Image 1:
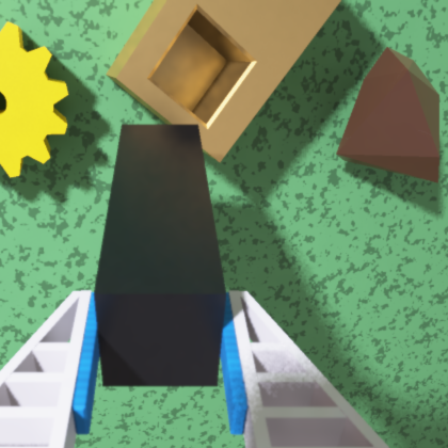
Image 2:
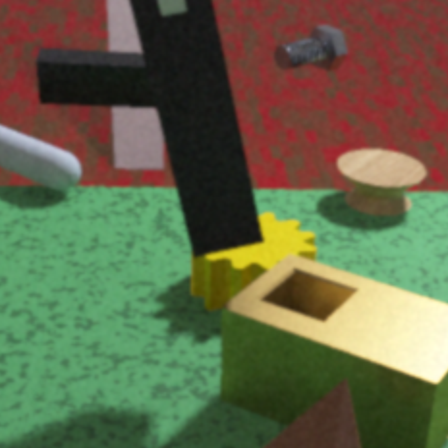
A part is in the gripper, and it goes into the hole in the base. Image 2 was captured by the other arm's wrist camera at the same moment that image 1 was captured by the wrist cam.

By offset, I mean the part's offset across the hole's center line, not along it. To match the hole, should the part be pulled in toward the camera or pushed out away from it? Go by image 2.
Pulled in
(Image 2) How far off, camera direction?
12.5 mm too far from the camera.
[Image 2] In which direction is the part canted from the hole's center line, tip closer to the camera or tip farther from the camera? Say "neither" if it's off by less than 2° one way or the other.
closer
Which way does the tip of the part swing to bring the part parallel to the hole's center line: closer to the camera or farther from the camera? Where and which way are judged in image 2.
farther
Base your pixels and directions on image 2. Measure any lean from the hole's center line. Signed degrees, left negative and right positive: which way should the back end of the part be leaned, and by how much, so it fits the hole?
+14°
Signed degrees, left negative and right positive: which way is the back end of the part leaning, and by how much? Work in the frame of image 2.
-14°
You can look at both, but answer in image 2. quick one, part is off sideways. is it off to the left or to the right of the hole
to the left
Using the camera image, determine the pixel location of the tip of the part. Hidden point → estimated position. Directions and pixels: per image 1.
(160, 161)
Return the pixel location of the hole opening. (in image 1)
(202, 69)
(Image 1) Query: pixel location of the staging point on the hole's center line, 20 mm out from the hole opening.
(219, 71)
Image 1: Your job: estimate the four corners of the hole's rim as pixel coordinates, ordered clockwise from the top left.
(197, 9), (252, 61), (207, 124), (151, 77)
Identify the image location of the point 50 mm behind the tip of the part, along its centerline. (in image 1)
(160, 240)
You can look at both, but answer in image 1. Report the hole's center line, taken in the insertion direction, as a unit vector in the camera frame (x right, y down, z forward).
[-0.18, -0.44, 0.88]
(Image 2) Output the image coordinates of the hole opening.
(308, 293)
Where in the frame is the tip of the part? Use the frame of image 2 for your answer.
(225, 239)
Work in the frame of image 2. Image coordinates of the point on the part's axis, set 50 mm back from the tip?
(191, 92)
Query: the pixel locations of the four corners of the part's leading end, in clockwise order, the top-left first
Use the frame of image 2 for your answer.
(189, 236), (256, 222), (264, 242), (193, 258)
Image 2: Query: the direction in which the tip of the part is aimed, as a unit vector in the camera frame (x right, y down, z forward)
[0.14, 0.88, 0.45]
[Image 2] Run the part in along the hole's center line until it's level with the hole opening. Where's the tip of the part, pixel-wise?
(225, 271)
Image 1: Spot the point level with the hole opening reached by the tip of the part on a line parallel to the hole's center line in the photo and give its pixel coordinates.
(153, 155)
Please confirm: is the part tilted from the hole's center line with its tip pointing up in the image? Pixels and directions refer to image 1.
yes
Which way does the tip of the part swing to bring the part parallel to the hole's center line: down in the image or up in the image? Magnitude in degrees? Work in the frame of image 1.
down, 12°
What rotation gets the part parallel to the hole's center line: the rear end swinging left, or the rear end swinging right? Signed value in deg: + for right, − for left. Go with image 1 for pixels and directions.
10
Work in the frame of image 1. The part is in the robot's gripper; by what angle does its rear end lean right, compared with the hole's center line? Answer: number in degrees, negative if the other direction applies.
-10
